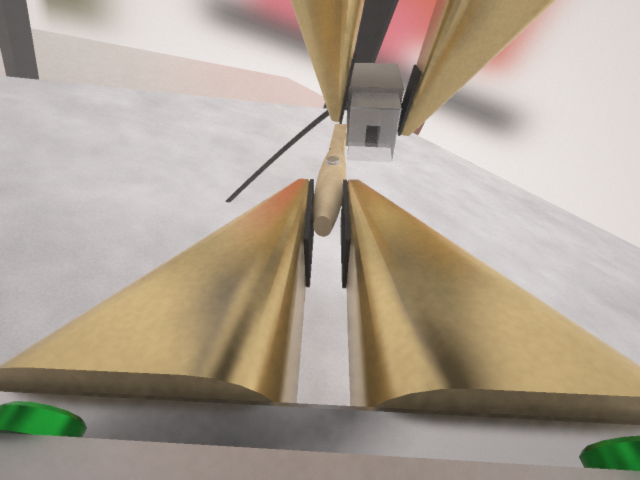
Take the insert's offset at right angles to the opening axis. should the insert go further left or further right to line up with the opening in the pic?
further right
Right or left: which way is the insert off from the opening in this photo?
It's off to the left.
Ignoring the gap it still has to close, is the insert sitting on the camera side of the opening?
Yes
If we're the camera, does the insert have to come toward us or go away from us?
away from us
